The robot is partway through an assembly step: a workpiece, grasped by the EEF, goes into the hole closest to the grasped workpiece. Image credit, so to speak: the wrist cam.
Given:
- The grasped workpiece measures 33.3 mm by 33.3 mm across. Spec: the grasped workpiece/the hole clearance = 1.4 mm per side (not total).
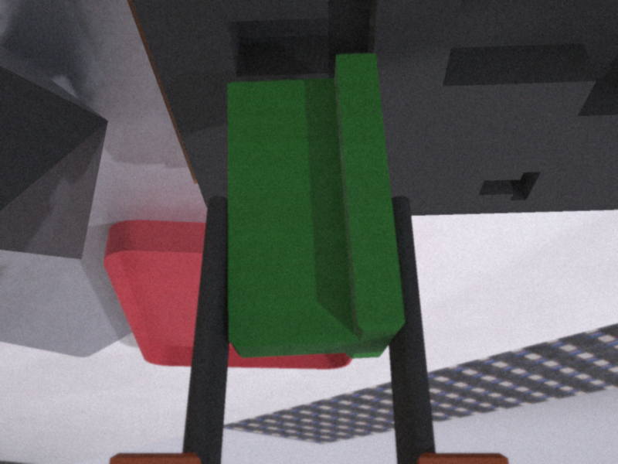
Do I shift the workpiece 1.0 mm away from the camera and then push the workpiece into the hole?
No. That move goes the wrong way. Swing the workpiece's back end 2° left and 8° toward the camera, pivoting on its leading end. Twist it 2° counterclockwise, as seen from its back end. Move the workpiece 1.0 mm toward the camera. Then guide it straight in.
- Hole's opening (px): [302, 48]
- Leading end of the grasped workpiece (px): [299, 95]
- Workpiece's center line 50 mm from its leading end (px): [310, 294]
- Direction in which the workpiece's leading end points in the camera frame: [-0.05, -0.93, 0.35]

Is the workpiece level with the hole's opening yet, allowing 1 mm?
No
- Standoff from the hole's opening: 14.6 mm
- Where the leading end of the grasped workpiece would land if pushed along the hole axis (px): [299, 50]
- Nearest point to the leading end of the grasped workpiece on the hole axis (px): [303, 92]
